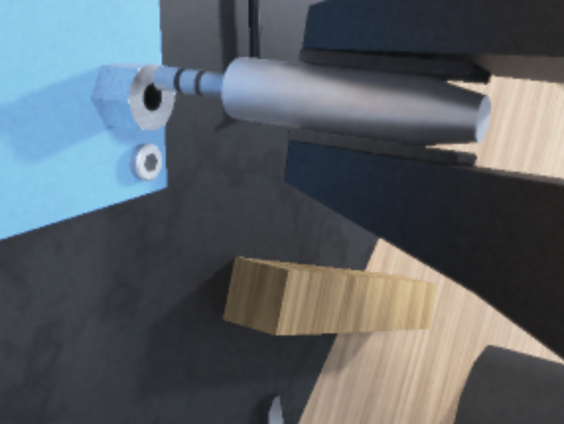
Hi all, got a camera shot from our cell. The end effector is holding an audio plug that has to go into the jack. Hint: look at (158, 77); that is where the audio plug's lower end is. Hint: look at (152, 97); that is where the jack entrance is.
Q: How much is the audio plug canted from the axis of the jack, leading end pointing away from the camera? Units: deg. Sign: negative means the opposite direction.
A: -3.8
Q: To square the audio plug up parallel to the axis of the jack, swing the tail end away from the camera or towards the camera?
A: towards
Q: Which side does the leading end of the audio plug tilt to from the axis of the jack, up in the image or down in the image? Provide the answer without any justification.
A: up
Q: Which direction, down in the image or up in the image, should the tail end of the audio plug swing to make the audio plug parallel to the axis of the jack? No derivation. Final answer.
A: up
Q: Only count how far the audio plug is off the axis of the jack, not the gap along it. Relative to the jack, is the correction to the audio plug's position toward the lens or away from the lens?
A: Away from the lens
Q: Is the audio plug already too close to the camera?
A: Yes
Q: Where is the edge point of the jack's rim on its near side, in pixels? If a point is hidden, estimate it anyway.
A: (142, 96)
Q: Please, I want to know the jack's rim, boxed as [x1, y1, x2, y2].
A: [142, 83, 161, 111]
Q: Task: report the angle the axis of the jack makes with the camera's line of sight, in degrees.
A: 47.0
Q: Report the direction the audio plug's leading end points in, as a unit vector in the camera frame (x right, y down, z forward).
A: [-0.84, -0.19, 0.51]
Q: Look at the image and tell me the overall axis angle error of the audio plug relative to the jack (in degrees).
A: 4.3
